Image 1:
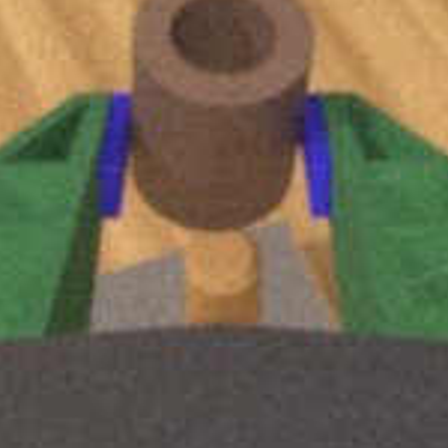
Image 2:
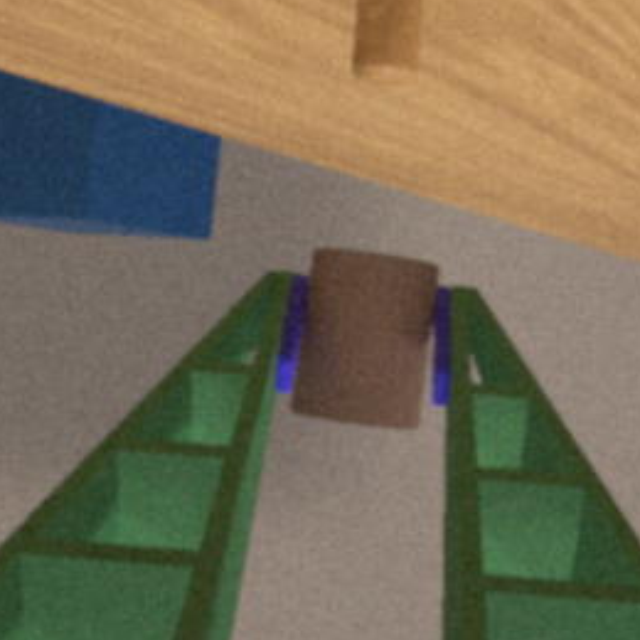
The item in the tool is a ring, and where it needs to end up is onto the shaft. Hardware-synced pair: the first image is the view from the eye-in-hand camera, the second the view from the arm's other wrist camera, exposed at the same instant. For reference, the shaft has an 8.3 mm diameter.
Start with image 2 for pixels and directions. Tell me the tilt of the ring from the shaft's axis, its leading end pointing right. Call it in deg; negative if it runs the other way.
3.0
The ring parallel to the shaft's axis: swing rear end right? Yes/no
yes
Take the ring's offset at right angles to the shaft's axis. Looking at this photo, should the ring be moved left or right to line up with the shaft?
It should be moved left.
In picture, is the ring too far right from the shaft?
Yes
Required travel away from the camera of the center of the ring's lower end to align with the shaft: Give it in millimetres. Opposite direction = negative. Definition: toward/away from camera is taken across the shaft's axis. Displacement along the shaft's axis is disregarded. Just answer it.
4.0
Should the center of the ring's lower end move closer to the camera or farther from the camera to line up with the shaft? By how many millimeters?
farther, 4.0 mm
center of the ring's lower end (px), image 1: (212, 164)
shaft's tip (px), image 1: (223, 254)
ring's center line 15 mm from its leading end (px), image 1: (221, 61)
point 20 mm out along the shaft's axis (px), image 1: (223, 141)
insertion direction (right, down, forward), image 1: [0.01, 0.63, 0.77]
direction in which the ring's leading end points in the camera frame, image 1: [-0.05, 0.63, 0.77]
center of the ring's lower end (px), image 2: (377, 256)
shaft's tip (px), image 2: (383, 81)
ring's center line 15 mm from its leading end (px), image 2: (359, 385)
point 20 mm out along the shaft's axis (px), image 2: (369, 242)
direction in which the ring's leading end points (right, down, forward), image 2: [0.13, -0.97, 0.18]
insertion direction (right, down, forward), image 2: [0.08, -0.98, 0.18]
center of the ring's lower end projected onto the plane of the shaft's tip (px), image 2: (392, 75)
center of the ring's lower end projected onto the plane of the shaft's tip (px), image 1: (213, 287)
